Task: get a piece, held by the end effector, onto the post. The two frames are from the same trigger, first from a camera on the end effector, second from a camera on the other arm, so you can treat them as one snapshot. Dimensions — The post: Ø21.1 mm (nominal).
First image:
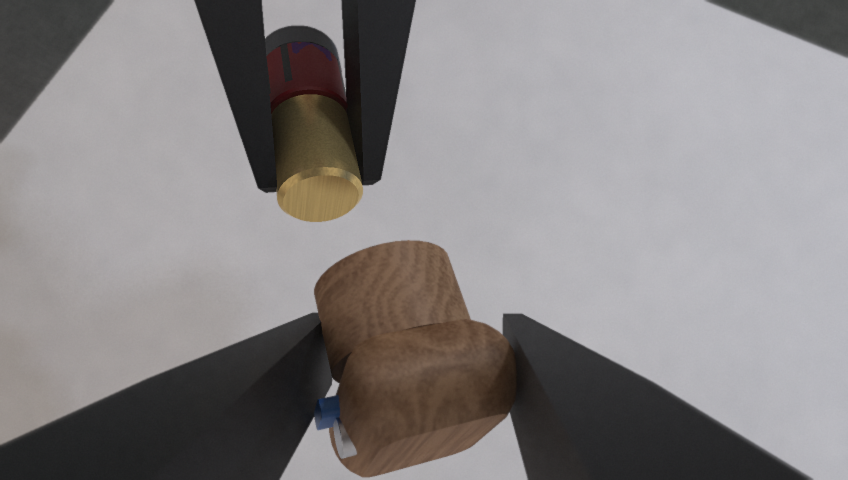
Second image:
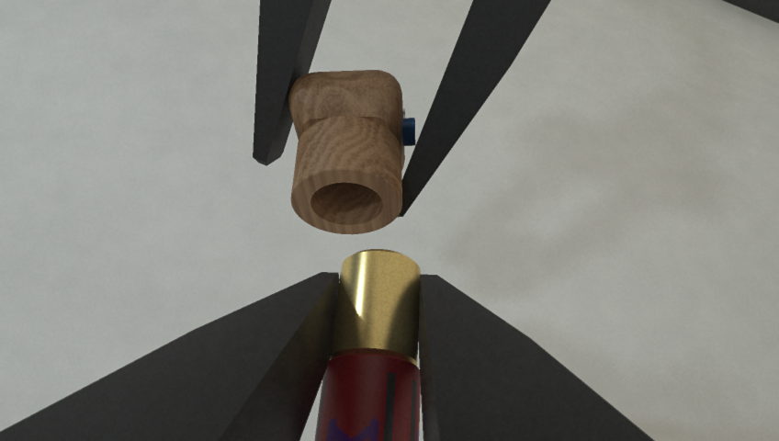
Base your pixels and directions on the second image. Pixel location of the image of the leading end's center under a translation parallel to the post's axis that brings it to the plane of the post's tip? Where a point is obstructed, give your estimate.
(338, 270)
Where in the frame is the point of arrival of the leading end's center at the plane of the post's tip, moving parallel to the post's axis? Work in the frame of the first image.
(367, 206)
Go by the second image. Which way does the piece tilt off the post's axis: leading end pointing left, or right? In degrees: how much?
right, 4°
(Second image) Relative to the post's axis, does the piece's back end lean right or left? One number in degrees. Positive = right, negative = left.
-4
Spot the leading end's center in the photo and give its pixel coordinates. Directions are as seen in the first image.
(382, 277)
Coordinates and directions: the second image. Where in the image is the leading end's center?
(346, 204)
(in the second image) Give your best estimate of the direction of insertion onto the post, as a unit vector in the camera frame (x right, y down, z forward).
[-0.05, 0.84, -0.54]
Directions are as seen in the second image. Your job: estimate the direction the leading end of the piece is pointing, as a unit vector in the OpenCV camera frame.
[0.01, 0.82, -0.57]
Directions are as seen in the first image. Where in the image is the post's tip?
(321, 199)
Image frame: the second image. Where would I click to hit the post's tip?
(381, 265)
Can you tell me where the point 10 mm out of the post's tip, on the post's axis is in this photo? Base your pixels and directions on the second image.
(384, 233)
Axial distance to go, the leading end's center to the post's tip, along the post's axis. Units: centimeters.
2.15 cm
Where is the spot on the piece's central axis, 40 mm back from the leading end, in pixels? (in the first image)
(431, 446)
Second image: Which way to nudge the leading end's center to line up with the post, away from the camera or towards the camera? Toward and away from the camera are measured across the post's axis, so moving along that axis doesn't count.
towards
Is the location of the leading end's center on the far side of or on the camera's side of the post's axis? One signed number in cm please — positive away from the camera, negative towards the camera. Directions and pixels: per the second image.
0.51
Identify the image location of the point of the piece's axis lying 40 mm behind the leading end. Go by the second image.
(351, 109)
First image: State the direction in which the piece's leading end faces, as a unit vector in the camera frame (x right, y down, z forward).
[-0.29, -0.83, 0.48]
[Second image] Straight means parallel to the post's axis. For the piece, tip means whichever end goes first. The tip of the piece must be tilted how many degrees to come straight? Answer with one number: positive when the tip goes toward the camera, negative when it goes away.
-2°
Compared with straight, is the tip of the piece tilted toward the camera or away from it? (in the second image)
The tip is tilted 2° toward the camera.
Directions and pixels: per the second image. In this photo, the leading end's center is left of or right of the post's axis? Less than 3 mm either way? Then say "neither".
left
